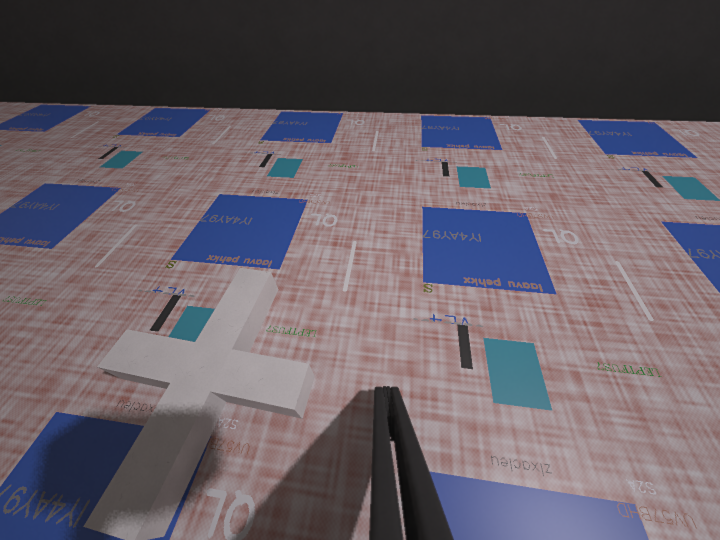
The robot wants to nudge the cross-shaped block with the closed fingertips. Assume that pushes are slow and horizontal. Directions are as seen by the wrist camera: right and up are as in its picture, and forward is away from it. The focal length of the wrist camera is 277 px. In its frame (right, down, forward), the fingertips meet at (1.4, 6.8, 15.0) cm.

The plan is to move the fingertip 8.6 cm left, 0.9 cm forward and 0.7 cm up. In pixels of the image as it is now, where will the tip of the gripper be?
(234, 376)

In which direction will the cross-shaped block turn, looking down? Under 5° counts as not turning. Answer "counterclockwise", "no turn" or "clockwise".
no turn
